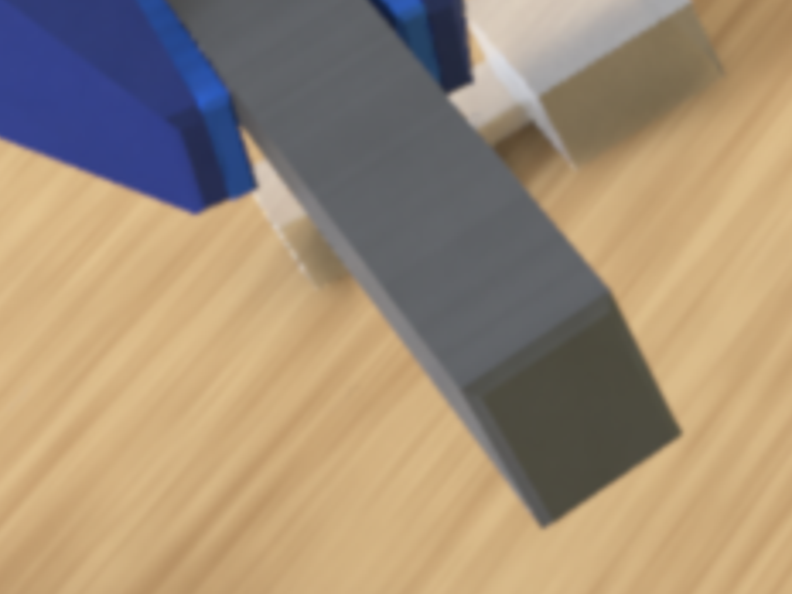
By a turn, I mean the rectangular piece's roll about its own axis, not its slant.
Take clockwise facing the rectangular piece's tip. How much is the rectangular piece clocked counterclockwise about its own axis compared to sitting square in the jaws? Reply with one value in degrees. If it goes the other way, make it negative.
9

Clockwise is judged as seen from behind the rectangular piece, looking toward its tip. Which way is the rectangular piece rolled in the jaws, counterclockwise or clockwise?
Clockwise

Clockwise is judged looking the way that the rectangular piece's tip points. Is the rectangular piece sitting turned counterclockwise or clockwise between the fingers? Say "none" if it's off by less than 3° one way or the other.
Clockwise
